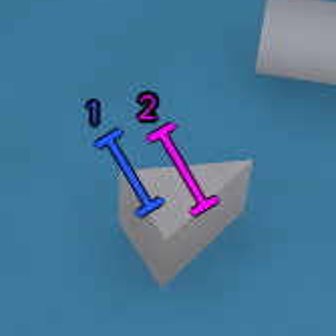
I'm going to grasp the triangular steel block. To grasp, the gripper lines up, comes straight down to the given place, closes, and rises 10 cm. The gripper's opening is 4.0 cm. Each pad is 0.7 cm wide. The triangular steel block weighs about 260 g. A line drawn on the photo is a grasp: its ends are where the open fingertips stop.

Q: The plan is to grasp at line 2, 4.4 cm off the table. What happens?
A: The fingers miss it, and close on air.
